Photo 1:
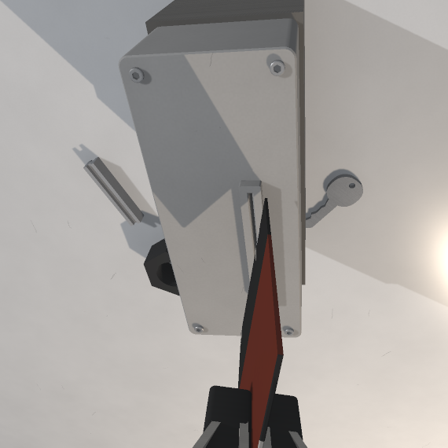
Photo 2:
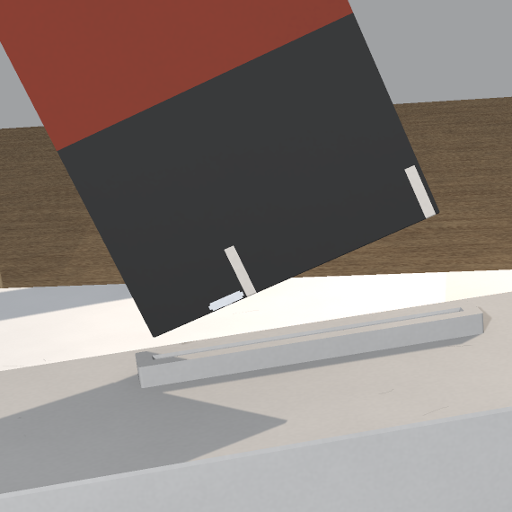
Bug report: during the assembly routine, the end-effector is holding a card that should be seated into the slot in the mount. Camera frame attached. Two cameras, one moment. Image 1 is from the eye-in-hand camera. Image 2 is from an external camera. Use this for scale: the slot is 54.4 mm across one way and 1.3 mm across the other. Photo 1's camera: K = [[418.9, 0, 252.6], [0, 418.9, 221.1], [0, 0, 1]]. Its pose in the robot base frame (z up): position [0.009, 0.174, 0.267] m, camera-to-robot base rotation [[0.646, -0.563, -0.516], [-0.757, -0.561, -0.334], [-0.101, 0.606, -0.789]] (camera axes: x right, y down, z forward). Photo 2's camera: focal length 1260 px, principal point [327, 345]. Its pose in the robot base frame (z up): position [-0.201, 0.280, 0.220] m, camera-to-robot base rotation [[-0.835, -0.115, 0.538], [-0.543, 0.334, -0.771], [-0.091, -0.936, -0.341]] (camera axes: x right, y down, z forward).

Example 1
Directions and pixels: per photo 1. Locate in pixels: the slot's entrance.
[256, 253]

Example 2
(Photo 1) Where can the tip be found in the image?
[253, 268]

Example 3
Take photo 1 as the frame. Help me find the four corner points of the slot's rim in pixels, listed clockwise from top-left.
[248, 196], [252, 196], [262, 299], [259, 299]

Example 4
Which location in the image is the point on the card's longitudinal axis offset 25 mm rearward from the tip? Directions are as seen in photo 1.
[253, 304]

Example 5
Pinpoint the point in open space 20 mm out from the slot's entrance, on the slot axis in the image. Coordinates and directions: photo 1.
[250, 291]

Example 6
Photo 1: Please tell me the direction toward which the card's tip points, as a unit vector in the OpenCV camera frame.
[0.00, -0.32, 0.95]

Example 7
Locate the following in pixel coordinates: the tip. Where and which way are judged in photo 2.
[294, 276]

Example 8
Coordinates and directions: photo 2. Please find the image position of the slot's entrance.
[310, 332]

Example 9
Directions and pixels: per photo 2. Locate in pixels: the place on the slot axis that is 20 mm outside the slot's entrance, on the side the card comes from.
[299, 221]

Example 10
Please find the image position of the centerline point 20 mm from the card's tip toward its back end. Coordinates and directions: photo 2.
[243, 170]

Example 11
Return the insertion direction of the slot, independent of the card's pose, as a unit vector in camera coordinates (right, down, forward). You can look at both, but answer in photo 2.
[0.09, 0.94, 0.34]

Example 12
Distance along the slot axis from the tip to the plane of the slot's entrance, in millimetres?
10.6 mm

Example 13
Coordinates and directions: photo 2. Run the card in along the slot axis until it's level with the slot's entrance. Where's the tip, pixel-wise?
[300, 334]

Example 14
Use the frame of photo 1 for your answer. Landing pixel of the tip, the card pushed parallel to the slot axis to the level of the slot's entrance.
[256, 249]

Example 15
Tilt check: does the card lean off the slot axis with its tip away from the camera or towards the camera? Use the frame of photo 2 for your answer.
Towards

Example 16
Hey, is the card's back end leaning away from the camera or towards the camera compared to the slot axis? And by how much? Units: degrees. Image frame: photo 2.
4 deg away

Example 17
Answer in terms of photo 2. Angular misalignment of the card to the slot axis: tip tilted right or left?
Right

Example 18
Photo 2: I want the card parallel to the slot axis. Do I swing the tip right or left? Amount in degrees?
19 deg left

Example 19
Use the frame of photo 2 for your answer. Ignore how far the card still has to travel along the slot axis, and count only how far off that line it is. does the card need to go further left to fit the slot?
no

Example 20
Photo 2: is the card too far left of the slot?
yes

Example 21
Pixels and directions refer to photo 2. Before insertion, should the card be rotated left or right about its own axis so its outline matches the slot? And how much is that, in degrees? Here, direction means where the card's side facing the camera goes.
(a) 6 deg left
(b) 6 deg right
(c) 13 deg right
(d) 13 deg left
c

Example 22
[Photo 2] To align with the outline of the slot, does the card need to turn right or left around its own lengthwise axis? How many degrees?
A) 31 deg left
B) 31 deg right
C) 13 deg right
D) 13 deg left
C

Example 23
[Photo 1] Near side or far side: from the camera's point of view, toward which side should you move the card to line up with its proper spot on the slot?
Far side

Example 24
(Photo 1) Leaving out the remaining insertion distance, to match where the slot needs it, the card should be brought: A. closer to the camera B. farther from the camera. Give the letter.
B
